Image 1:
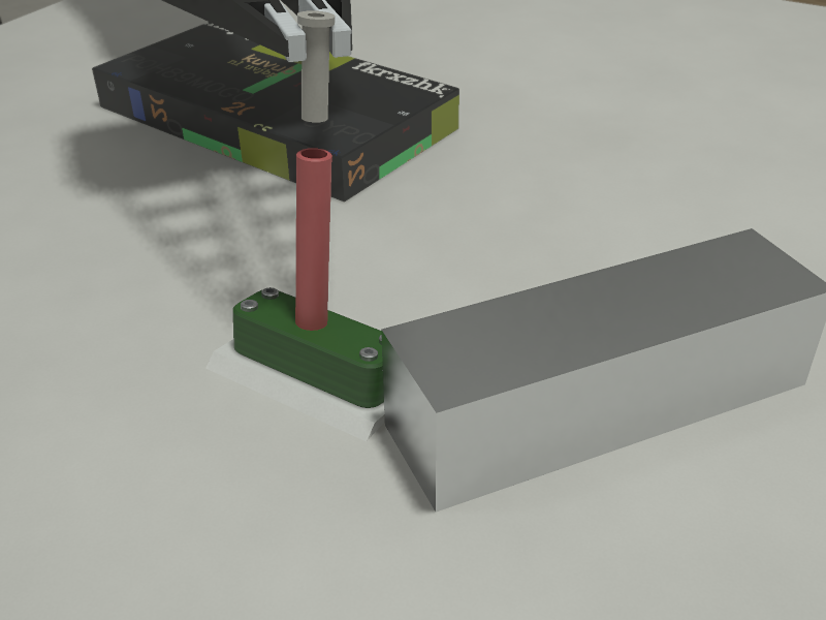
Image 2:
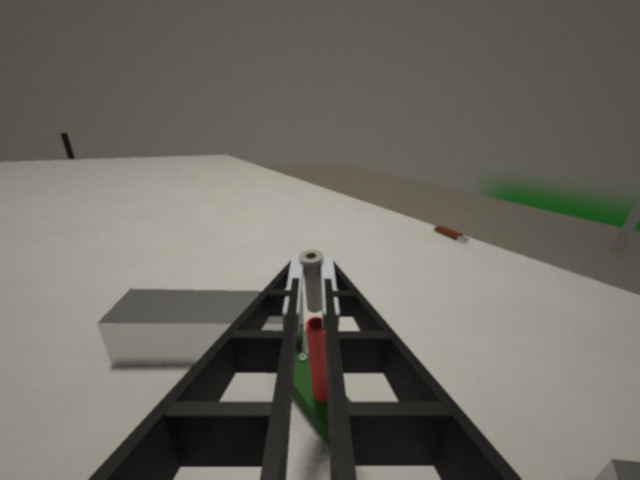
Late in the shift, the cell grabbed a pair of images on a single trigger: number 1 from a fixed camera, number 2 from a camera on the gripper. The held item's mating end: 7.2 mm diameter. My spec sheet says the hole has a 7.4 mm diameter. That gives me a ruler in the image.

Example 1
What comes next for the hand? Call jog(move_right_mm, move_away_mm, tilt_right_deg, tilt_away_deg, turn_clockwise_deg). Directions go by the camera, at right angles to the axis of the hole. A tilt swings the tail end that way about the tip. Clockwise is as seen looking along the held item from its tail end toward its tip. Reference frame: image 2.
jog(0.0, 0.0, 0, 0, 0)
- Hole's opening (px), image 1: [314, 153]
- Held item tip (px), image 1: [314, 118]
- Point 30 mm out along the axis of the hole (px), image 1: [315, 44]
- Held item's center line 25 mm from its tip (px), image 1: [316, 24]
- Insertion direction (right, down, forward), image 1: [-0.07, 0.86, 0.50]
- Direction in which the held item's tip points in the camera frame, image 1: [-0.07, 0.87, 0.50]
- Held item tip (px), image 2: [314, 307]
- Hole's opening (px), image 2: [315, 323]
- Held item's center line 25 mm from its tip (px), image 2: [311, 260]
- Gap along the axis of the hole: 10.2 mm
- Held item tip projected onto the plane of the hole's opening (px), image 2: [316, 323]
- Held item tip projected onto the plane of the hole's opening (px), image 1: [314, 153]
